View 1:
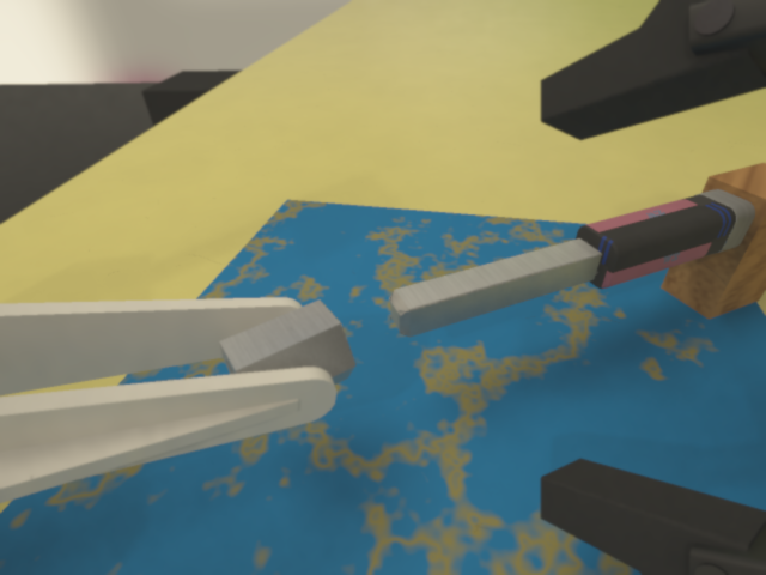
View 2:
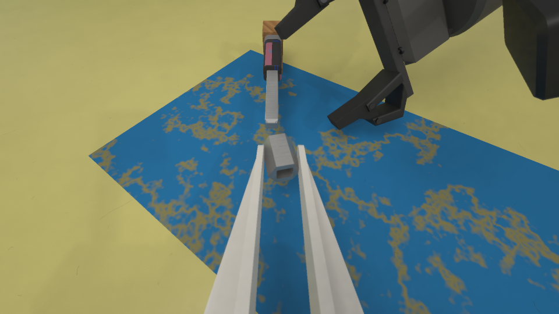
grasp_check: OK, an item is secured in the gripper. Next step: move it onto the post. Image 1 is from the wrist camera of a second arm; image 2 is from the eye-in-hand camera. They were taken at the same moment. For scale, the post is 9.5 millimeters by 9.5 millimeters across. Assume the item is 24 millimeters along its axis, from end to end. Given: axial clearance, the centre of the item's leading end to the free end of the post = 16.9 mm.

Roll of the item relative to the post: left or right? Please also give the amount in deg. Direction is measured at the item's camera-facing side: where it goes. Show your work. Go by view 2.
Across its leading end, its midline runs from [262, 145] to [290, 140]
Matched to the post, that would run from [262, 145] to [290, 140]
So it's rolled about 0°
Answer: 0°
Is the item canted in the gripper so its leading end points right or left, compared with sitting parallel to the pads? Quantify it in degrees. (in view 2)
Left, 12°
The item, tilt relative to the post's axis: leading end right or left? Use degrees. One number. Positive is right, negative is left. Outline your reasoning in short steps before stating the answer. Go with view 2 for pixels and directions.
Leading end at [276, 143]
20 mm back along its center line: [283, 168]
If it were straight, that would be at [276, 168]
The difference has a component of 6.7 px right
At about 1.66 px/mm, that's 6.7 / 1.66 = 4.0 mm
Its rear end leans asin(4.0 / 20) = 12° that way, so its leading end points left
Answer: -12
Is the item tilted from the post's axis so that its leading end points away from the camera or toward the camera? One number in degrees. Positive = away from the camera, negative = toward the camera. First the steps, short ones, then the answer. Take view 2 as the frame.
Leading end at [276, 143]
20 mm back along its center line: [283, 168]
If it were straight, that would be at [276, 168]
The difference has a component of 0.0 px toward the camera
At about 0.89 px/mm, that's 0.0 / 0.89 = 0.0 mm
Its rear end leans asin(0.0 / 20) = 0° that way
Answer: 0
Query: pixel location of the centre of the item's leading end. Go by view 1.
[334, 339]
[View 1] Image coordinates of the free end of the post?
[394, 315]
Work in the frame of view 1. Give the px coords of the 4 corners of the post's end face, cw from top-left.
[388, 294], [400, 312], [401, 336], [389, 317]
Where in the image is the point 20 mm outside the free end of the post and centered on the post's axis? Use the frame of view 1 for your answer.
[318, 337]
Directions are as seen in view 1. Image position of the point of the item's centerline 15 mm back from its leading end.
[275, 366]
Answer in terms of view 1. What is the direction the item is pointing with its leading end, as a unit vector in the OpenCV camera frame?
[0.83, -0.37, 0.42]
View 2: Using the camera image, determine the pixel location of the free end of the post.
[271, 125]
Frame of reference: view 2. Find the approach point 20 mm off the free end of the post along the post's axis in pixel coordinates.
[271, 148]
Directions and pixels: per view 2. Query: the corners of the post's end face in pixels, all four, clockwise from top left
[265, 121], [277, 121], [277, 129], [266, 129]
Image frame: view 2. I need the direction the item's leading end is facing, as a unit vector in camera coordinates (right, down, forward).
[-0.21, -0.80, 0.57]
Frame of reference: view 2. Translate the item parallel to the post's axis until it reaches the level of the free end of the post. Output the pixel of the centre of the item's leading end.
[276, 124]
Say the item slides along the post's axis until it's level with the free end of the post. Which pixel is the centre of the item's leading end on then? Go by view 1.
[400, 319]
